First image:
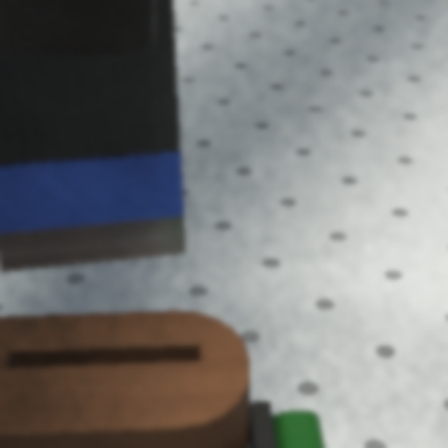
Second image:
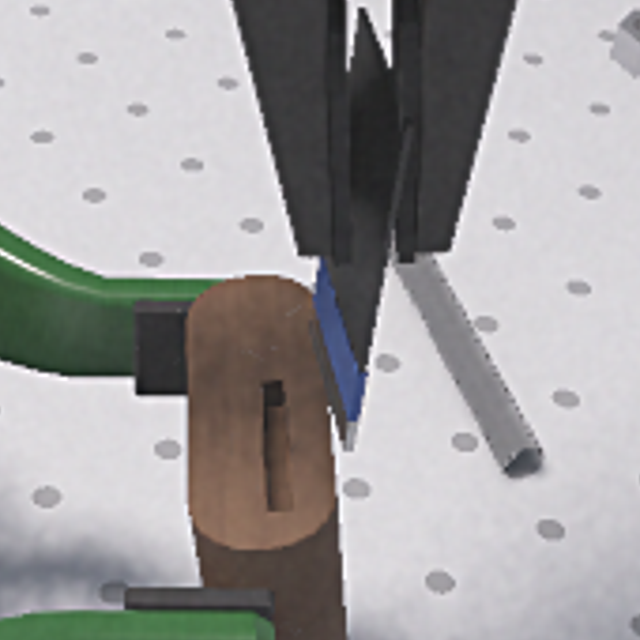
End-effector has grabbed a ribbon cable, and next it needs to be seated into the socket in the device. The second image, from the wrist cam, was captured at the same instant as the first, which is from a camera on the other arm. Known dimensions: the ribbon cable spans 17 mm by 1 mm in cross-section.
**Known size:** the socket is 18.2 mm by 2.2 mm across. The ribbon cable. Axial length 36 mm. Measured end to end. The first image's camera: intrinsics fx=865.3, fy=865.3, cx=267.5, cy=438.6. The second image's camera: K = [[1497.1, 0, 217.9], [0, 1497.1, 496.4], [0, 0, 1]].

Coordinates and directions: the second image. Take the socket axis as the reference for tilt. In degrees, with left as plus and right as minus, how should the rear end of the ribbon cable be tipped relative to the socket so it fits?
+10°
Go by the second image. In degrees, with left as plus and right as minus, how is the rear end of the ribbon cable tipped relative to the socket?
-10°
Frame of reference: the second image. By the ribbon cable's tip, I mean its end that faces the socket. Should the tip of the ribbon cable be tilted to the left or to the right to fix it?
The tip should be tilted to the right.
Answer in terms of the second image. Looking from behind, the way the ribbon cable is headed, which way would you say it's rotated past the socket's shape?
Counterclockwise.
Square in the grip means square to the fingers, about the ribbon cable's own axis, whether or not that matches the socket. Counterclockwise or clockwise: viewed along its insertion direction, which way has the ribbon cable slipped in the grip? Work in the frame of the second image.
It has slipped counterclockwise in the grip.
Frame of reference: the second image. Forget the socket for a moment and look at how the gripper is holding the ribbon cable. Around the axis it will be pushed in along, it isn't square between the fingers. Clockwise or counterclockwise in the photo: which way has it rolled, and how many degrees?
counterclockwise, 11 degrees
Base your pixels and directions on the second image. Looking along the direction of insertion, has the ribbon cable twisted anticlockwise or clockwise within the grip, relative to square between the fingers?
anticlockwise
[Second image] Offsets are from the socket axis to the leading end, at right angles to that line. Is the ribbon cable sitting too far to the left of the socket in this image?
No
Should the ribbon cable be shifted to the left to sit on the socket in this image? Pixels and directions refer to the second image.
Yes
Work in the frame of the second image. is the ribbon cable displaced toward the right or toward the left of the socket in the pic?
toward the right
